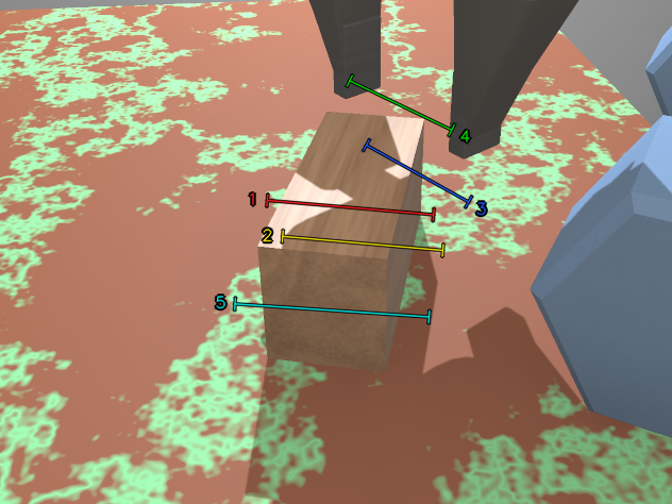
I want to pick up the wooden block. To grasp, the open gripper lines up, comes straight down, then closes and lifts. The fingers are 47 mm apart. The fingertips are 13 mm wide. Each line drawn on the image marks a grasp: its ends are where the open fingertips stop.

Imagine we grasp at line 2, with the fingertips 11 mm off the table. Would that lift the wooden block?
Yes
